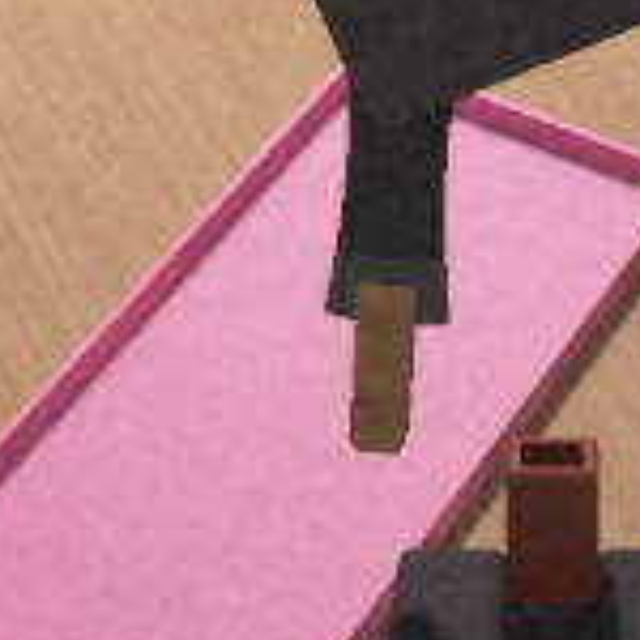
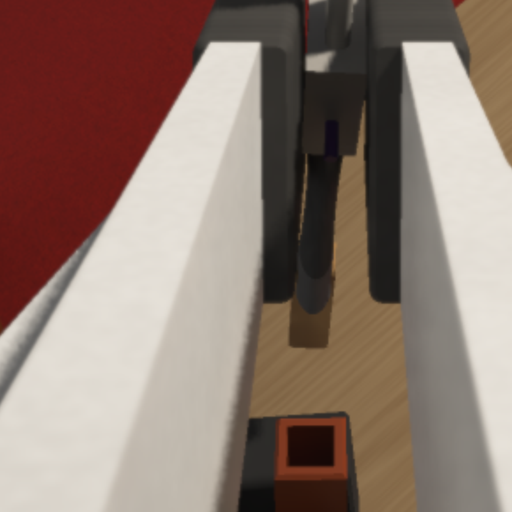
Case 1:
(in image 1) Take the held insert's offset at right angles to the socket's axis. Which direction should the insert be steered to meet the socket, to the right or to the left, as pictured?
It should be steered to the right.
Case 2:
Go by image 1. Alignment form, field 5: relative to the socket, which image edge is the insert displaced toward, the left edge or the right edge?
Left edge
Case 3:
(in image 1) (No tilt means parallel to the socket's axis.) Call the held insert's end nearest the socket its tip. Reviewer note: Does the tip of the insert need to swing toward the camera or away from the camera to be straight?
The tip needs to swing 4° away from the camera.
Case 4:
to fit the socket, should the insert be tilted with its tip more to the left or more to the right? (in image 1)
right
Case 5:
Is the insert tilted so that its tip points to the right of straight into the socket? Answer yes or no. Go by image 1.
no
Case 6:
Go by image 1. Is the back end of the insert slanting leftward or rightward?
It slants rightward.
